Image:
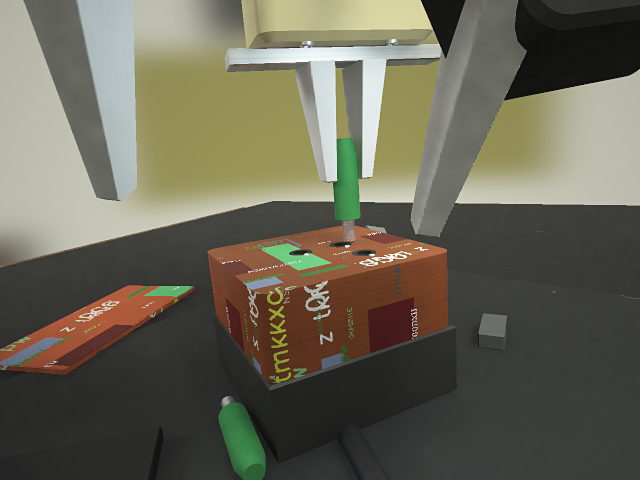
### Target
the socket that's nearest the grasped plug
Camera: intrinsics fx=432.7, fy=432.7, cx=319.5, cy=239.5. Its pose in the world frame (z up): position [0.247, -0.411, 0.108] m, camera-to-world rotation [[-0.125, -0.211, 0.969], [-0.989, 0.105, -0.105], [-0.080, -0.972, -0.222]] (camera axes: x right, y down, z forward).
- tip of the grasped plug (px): (349, 241)
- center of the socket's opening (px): (340, 244)
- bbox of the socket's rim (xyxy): [333, 242, 347, 246]
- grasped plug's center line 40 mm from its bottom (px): (343, 151)
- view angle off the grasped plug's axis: 76°
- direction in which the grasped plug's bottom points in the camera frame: [0.08, 0.97, 0.23]
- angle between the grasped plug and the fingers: 0°
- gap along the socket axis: 1.1 mm
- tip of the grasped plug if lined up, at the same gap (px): (340, 242)
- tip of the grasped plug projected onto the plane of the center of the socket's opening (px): (349, 244)
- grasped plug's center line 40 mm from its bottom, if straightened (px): (343, 151)

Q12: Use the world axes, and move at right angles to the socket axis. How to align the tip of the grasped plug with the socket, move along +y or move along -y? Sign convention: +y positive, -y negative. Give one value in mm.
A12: 3.9

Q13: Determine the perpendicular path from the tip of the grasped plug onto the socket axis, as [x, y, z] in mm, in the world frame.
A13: [1.3, 3.9, 0.0]

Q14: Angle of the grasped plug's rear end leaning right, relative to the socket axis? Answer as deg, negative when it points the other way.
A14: 0

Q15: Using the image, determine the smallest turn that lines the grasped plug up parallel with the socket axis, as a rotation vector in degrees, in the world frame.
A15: [0, 1, 0]
